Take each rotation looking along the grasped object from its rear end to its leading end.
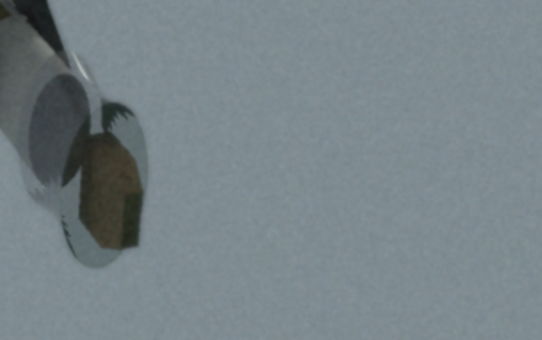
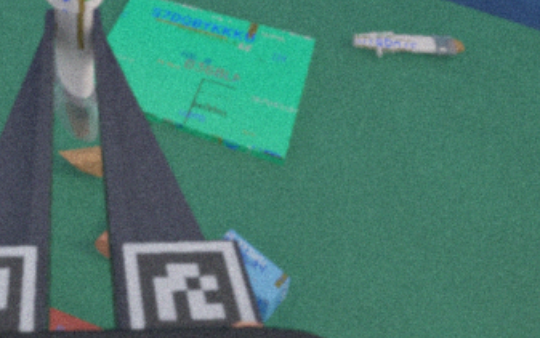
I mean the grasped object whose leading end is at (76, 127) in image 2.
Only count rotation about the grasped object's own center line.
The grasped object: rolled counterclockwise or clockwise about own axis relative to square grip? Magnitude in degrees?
19° counterclockwise
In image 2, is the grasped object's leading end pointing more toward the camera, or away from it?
Away
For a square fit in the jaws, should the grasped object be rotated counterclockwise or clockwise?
Clockwise
